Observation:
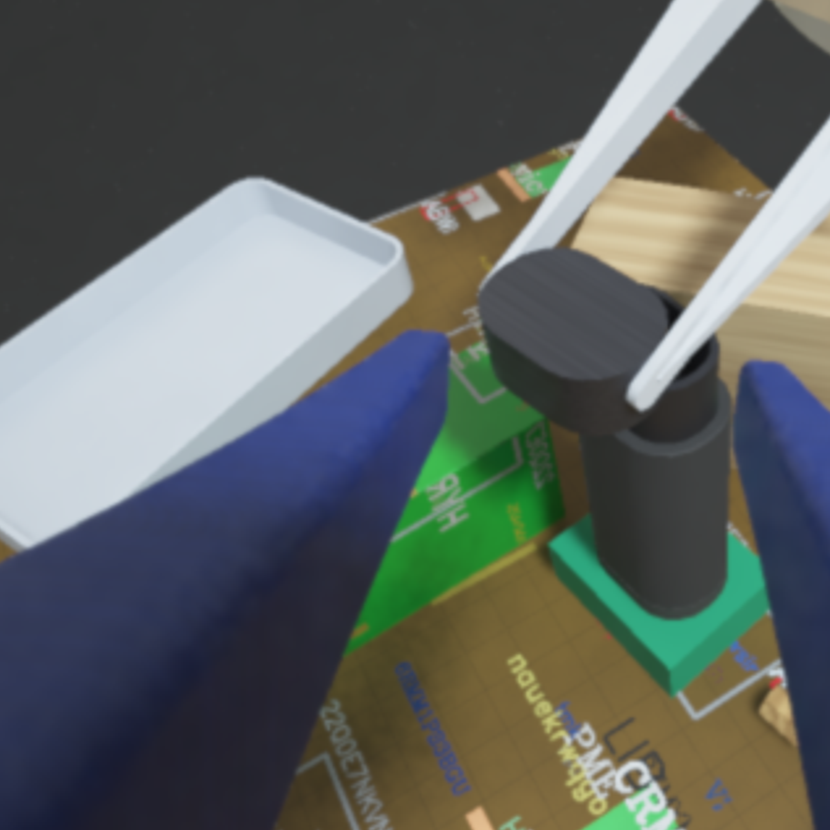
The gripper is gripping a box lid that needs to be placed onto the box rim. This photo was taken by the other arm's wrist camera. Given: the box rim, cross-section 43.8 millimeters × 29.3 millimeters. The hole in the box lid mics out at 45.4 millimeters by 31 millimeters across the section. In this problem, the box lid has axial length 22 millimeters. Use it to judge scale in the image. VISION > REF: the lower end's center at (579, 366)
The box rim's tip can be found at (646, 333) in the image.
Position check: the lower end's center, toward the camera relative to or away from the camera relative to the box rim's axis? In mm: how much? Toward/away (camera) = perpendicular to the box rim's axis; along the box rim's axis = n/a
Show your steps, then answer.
Lower end at (579, 366), box rim at (646, 333)
Gap along the axis ≈ 4.1 mm
Pushed straight on, it lands at (581, 376)
Its miss has a component of 35.9 px toward the camera
Scale that way ≈ 2.75 px/mm
Offset = 35.9 / 2.75 = 13.1 mm
Final answer: Toward, 13.1 mm
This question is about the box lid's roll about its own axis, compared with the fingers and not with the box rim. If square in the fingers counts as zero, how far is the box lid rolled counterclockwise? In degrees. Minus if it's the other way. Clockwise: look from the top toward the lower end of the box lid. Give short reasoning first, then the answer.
Across its lower end, its midline runs from (530, 407) to (625, 328)
Square in the fingers, that would run from (530, 407) to (625, 328)
So it's rolled about 0°
Final answer: 0
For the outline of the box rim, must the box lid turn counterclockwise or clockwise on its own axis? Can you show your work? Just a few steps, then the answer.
Across its lower end, its midline runs from (530, 407) to (625, 328)
Matched to the box rim, that would run from (525, 403) to (630, 332)
So it's rolled about 7° counterclockwise
Final answer: Clockwise
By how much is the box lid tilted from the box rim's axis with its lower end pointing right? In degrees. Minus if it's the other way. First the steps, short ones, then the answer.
Lower end at (579, 366)
20 mm back along its center line: (572, 314)
If it were straight, that would be at (572, 314)
The difference has a component of 0.0 px left
At about 4.05 px/mm, that's 0.0 / 4.05 = 0.0 mm
Its top leans asin(0.0 / 20) = 0° that way
Final answer: 0
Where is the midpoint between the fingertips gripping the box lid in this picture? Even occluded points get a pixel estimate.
(555, 352)
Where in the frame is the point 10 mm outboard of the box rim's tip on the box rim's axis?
(644, 308)
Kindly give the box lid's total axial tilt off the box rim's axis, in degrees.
0 degrees
